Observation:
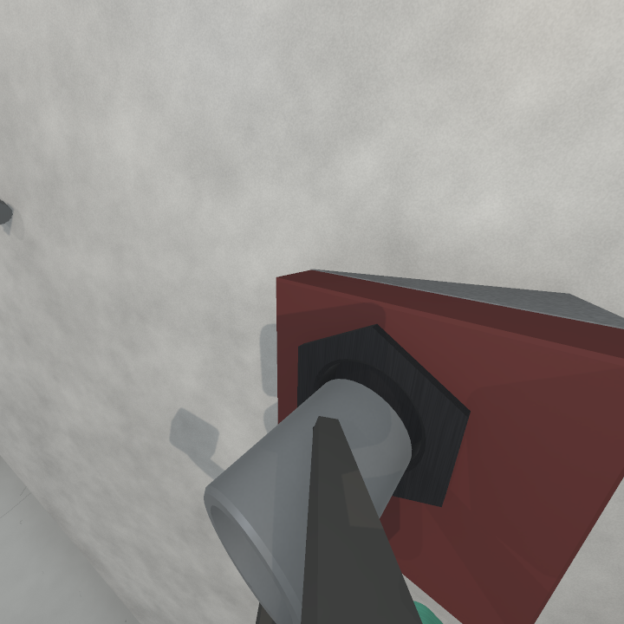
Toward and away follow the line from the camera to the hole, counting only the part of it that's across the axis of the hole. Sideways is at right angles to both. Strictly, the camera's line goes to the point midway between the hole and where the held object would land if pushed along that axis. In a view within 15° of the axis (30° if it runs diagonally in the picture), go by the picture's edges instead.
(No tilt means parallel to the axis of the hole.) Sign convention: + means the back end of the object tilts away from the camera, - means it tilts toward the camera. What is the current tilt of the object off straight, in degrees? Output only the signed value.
+6
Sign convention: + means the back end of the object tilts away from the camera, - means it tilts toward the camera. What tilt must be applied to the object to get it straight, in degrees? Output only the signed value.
-6
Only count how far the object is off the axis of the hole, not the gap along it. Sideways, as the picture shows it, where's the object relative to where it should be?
Too far right
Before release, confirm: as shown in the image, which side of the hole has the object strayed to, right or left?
Right
